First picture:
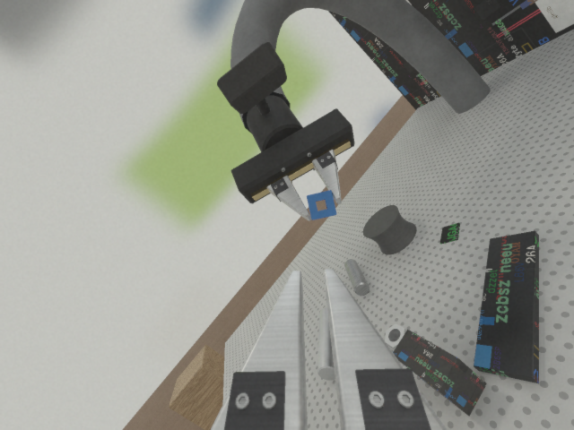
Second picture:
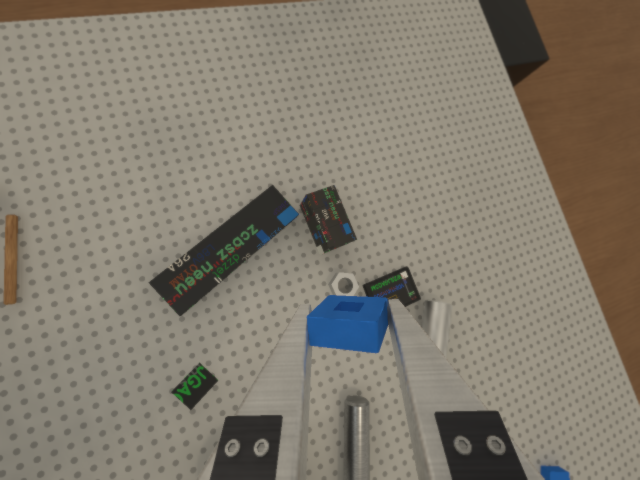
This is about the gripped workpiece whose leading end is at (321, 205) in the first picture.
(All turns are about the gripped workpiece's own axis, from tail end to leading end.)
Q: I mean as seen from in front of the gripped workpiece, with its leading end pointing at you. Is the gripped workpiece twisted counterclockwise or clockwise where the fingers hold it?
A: Clockwise
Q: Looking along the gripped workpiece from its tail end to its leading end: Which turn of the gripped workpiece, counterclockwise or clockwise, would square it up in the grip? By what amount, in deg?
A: Clockwise, 16°
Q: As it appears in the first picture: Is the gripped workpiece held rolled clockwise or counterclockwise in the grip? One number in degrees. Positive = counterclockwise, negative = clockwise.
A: -16
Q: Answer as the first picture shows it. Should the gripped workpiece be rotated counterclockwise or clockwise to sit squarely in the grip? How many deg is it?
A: Counterclockwise, 16°
